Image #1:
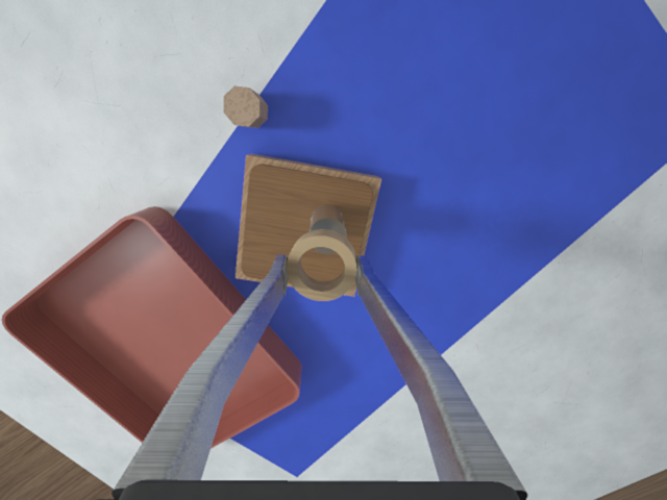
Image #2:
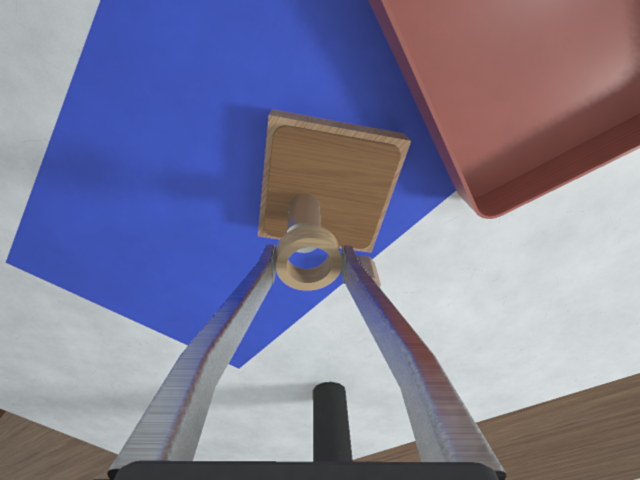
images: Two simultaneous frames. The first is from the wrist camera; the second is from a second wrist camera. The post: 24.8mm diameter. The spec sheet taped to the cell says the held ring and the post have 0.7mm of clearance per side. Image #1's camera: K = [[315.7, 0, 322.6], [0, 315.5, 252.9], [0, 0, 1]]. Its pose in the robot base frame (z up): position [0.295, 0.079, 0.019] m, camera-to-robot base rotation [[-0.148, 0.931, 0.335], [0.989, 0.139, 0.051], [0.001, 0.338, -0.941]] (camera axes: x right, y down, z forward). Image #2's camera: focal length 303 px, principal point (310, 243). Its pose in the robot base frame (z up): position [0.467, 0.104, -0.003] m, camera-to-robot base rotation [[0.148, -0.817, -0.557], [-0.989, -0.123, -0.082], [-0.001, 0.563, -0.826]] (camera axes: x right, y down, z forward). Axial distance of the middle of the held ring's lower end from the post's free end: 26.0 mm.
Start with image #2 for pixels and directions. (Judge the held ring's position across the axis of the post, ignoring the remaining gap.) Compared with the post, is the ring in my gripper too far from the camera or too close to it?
It's too close to the camera.
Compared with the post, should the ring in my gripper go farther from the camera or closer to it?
It should go farther from the camera.
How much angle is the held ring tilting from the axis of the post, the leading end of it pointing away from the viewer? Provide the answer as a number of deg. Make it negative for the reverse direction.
0
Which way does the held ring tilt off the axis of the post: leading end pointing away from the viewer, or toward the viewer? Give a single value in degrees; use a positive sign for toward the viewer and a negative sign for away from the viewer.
0
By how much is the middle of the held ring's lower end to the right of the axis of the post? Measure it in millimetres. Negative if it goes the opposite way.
3
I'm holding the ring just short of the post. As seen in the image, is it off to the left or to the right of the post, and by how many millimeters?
To the right, 3 mm
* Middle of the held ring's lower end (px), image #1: (323, 260)
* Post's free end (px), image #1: (327, 236)
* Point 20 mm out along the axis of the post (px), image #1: (328, 246)
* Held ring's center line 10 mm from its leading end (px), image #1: (321, 267)
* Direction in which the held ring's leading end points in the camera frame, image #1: [0.08, -0.33, 0.94]
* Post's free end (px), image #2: (303, 238)
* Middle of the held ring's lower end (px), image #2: (307, 252)
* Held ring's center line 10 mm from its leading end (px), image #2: (309, 262)
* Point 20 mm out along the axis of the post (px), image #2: (302, 255)
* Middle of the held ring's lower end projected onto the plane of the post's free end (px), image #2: (307, 229)
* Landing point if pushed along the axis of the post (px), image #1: (323, 246)
